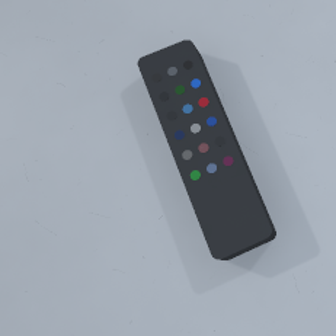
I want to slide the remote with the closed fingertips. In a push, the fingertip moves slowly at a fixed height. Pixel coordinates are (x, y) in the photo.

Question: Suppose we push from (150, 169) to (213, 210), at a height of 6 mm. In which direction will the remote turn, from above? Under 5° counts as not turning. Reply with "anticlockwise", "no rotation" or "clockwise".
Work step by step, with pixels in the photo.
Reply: In the photo, it goes mostly right.
The center of mass is at (205, 146).
The push's line passes below the center of mass.
Pushing right, below the center of mass, turns it counterclockwise.
Answer: anticlockwise
